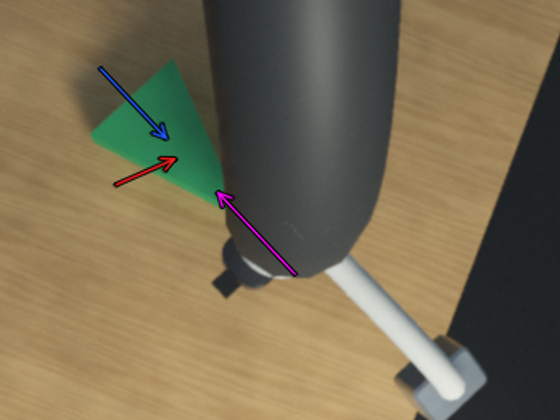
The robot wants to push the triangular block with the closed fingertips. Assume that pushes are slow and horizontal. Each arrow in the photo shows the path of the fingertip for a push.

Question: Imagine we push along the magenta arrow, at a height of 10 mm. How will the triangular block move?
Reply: It slides along with almost no turn.
